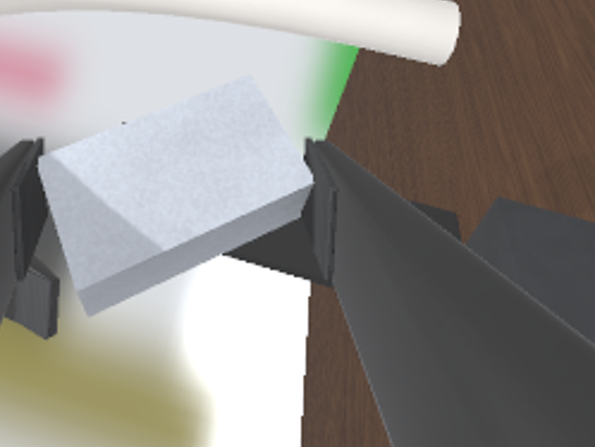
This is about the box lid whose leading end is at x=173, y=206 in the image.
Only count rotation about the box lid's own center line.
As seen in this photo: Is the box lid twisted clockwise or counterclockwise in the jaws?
Counterclockwise
